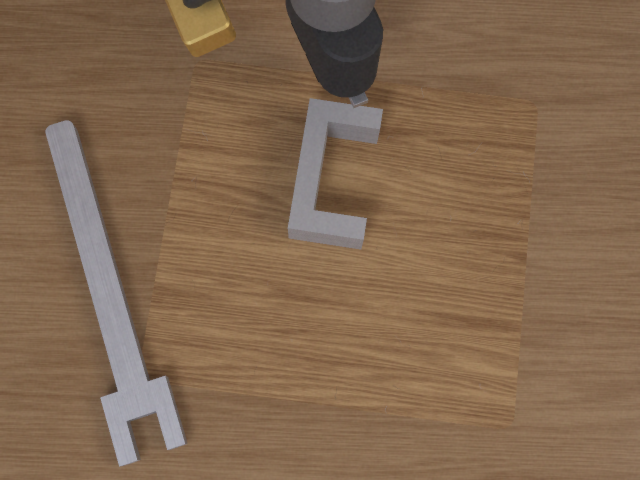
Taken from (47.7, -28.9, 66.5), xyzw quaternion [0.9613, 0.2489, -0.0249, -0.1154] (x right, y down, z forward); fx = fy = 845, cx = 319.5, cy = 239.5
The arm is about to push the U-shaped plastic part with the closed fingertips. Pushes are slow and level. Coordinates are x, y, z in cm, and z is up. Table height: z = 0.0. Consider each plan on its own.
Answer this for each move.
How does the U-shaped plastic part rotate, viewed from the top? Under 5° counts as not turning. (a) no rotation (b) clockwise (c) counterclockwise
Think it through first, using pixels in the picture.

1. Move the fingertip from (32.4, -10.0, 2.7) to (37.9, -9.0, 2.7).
Center of mass: (325, 172)
Path: (259, 135) to (325, 157)
Looking along the push, its line passes 0.9 cm left of the center of mass.
Pushing on the left turns it clockwise.
Answer: b

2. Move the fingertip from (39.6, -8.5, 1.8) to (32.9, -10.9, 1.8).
Center of mass: (325, 172)
Path: (347, 165) to (260, 151)
Looking along the push, its line passes 0.9 cm right of the center of mass.
Pushing on the right turns it counterclockwise.
Answer: c

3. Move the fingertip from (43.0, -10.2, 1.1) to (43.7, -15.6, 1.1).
Center of mass: (325, 172)
Path: (373, 205) to (349, 267)
Looking along the push, its line passes 4.5 cm left of the center of mass.
Pushing on the left turns it clockwise.
Answer: b
